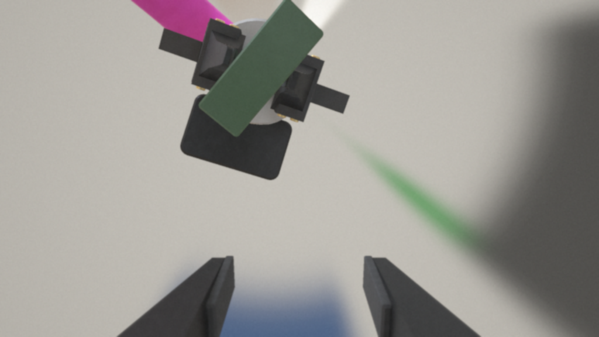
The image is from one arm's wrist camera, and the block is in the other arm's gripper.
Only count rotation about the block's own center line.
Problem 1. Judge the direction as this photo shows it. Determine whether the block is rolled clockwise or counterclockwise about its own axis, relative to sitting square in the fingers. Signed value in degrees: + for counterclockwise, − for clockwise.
-22
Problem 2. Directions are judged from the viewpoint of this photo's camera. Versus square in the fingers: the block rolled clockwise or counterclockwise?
clockwise
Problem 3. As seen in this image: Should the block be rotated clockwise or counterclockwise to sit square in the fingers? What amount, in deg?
counterclockwise, 22°
